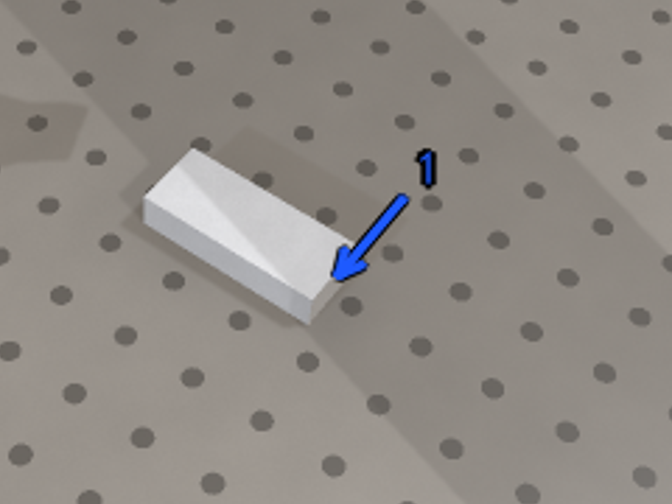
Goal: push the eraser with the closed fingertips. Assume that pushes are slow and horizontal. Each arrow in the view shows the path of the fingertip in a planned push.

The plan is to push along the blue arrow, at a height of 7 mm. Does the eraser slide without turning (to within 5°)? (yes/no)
no
